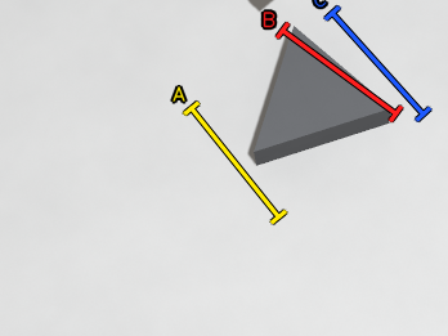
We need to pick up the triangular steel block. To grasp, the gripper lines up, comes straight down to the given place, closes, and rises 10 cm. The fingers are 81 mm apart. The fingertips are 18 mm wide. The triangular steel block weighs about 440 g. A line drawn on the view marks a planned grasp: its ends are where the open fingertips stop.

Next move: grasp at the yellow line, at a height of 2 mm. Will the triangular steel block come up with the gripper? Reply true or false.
false
